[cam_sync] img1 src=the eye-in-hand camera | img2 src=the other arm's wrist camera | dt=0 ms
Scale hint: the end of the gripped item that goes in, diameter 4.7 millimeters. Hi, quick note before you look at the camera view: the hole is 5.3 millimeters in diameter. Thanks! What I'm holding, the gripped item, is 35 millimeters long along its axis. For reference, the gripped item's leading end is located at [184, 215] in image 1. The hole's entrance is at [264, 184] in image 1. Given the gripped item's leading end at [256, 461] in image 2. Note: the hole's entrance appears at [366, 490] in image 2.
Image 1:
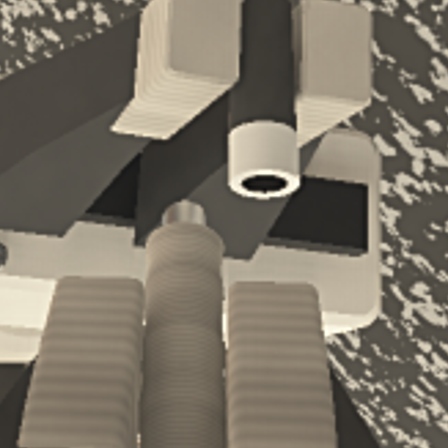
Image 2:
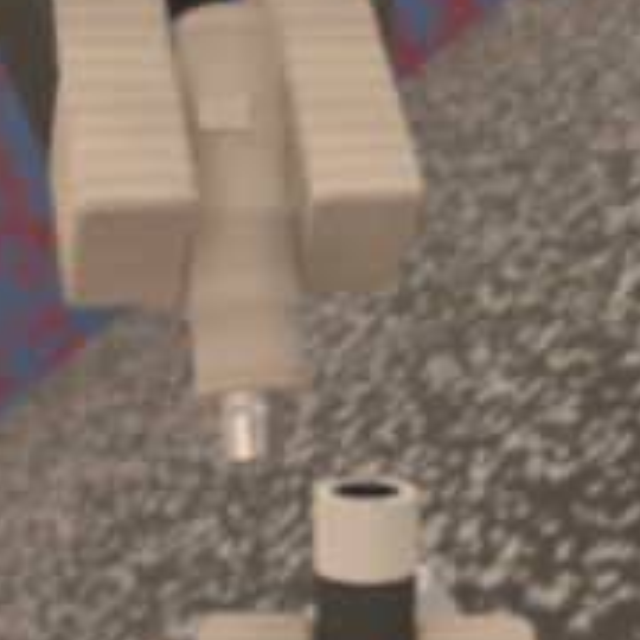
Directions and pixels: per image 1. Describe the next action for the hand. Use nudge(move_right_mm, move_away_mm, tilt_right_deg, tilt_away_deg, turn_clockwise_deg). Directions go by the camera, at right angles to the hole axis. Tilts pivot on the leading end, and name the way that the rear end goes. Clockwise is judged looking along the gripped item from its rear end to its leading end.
nudge(9.0, -1.4, -1, 21, 0)
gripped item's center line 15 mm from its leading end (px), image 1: [183, 325]
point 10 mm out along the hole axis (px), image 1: [266, 270]
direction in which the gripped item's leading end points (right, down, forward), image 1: [0.00, -0.56, 0.83]
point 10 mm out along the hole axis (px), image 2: [367, 360]
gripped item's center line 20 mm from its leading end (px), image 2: [238, 200]
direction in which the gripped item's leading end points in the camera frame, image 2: [0.09, 0.95, -0.29]
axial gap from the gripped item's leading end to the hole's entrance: 3 mm
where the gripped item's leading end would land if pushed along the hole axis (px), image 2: [256, 504]
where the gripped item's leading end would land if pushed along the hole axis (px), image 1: [185, 188]
